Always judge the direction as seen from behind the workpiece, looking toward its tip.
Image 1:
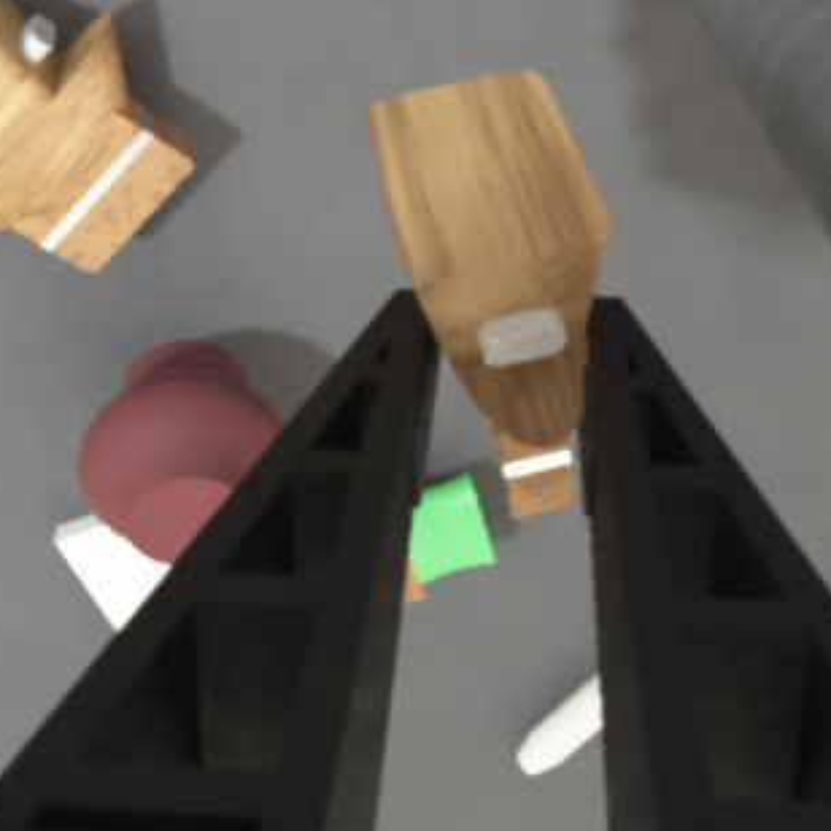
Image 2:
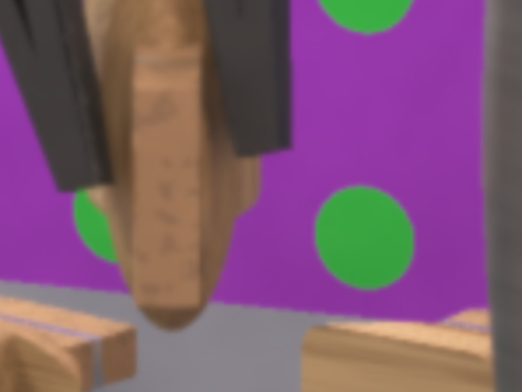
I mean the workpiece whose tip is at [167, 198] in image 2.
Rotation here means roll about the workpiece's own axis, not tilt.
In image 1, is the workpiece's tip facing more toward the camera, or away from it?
away
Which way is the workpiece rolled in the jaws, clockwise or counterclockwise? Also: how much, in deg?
14° counterclockwise
